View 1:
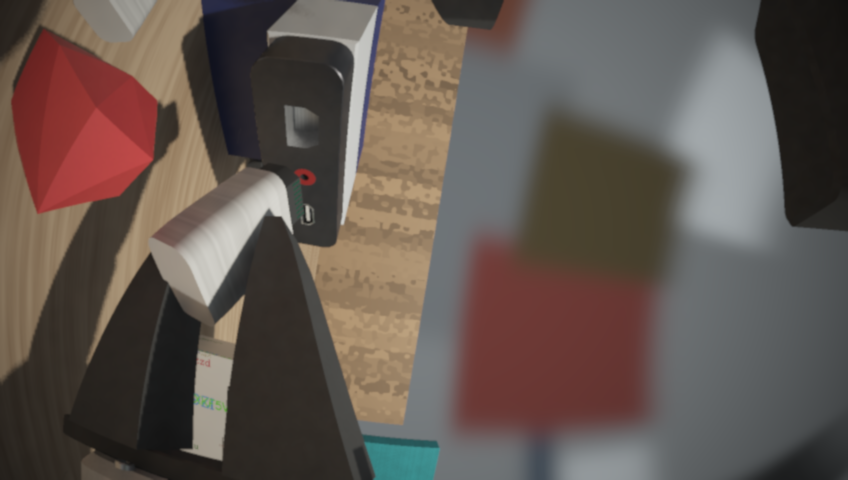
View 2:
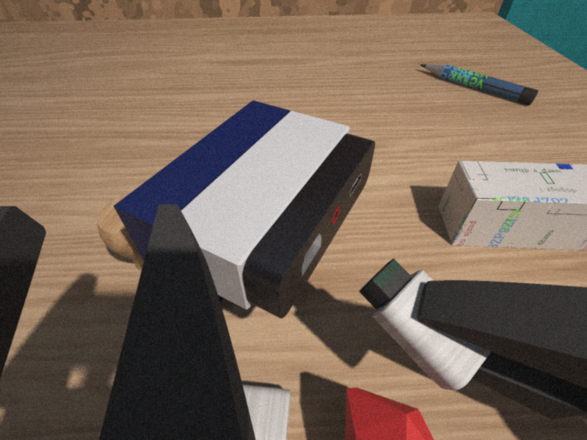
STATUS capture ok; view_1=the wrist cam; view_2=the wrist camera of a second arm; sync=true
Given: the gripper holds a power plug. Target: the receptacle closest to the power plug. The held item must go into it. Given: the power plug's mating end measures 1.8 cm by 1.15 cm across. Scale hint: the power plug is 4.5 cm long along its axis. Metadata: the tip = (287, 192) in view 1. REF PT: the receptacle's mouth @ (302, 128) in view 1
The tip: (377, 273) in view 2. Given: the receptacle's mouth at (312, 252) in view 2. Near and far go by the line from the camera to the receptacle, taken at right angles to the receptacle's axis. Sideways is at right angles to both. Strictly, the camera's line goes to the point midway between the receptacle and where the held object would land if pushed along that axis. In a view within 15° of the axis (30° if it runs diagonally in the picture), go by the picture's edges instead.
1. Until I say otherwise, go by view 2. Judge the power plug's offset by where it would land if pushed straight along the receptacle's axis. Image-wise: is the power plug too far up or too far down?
Too far up
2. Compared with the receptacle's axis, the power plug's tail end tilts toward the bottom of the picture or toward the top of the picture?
down
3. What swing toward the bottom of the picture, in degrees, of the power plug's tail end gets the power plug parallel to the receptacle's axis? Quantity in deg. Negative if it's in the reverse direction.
-24
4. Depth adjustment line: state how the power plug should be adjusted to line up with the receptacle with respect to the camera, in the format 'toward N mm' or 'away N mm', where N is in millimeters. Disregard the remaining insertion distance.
away 2 mm
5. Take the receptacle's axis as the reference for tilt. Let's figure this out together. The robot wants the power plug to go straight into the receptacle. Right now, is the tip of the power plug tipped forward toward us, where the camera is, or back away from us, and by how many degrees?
Forward toward us, 6 degrees.
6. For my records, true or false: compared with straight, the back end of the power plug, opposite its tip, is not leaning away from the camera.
False
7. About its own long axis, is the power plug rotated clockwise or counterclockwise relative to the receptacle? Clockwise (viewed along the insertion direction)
counterclockwise
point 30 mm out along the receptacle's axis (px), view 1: (274, 192)
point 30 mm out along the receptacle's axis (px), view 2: (379, 281)
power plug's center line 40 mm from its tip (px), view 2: (457, 354)
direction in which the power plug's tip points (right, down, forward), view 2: [-0.67, -0.71, 0.23]
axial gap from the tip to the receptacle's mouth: 28 mm
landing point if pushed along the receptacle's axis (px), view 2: (313, 246)
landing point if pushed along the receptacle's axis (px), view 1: (311, 131)
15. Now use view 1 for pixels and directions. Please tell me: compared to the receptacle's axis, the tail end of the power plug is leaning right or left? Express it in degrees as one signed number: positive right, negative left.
-23
